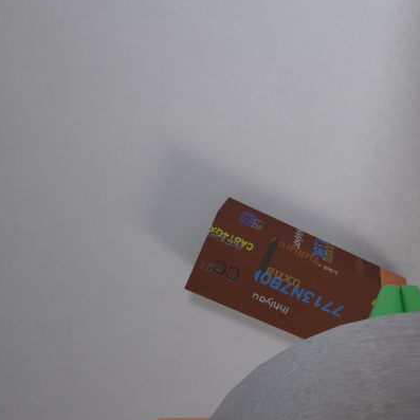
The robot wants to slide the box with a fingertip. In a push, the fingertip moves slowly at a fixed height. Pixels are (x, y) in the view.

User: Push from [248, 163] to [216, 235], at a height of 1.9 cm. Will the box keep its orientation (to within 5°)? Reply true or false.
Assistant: false
